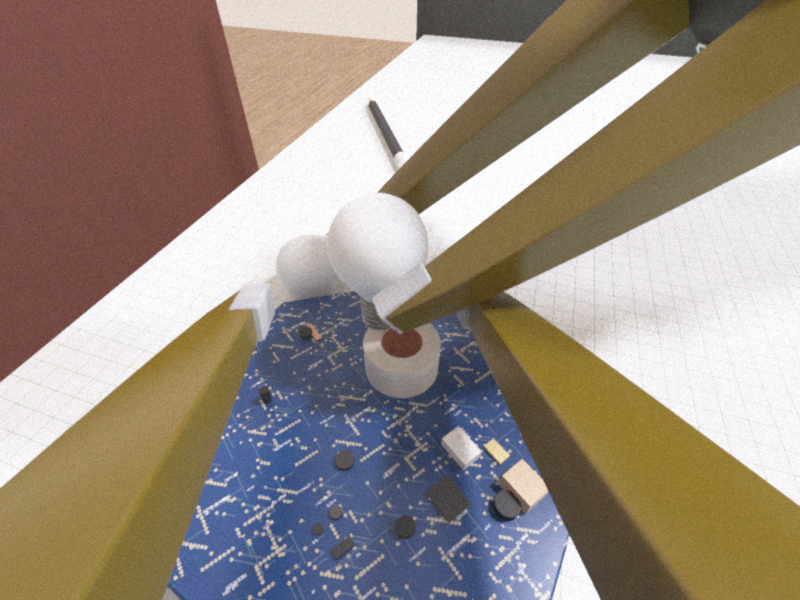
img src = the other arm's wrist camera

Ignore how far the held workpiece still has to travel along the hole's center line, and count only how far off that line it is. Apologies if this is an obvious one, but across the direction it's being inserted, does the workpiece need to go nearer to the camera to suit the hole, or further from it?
nearer

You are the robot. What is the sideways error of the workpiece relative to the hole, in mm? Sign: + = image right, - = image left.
-7 mm

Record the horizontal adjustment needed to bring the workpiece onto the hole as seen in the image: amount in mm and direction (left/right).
7 mm right
